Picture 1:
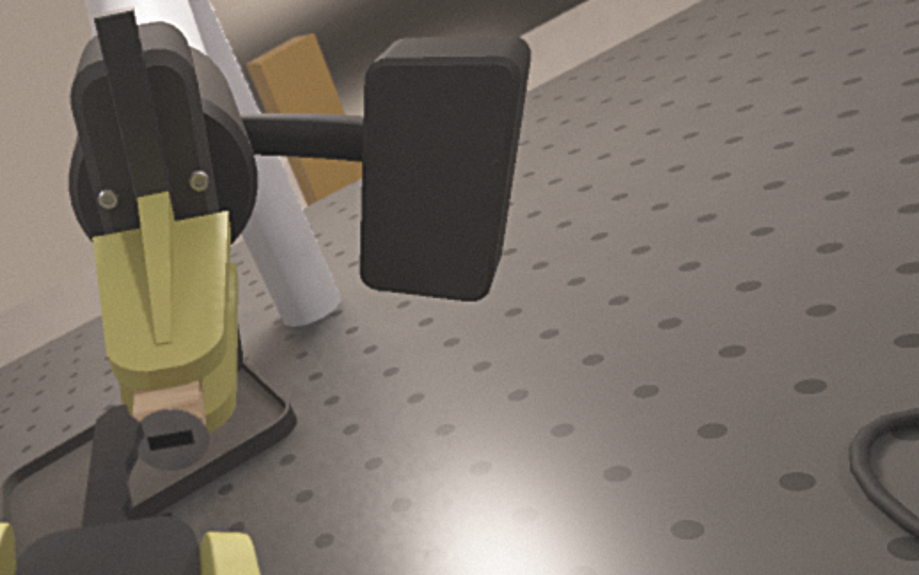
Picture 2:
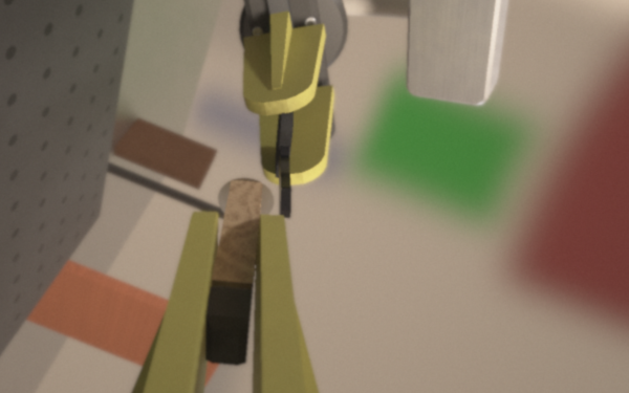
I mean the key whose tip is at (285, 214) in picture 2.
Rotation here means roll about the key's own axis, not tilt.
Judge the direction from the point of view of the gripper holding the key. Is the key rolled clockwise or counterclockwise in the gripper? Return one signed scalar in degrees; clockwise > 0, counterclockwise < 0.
-16
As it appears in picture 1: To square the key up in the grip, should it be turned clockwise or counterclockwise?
Clockwise
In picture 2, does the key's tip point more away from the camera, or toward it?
Toward
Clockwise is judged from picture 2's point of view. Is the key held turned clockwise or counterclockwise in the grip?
Clockwise
